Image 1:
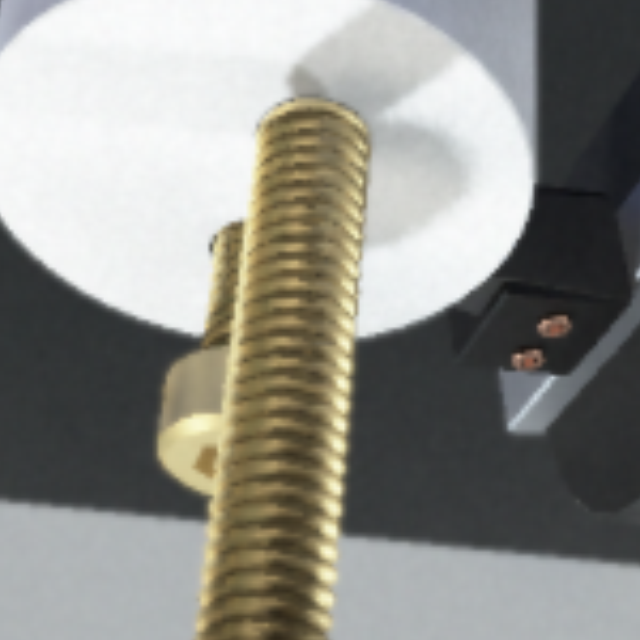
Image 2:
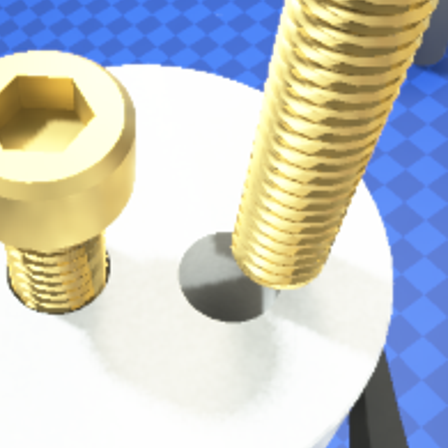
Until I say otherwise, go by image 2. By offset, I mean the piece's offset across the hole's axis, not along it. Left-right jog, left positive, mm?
4.1 mm
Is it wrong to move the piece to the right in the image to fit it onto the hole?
Yes
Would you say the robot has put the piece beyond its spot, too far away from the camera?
Yes
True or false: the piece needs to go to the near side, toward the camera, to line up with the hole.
True
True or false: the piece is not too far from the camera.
False
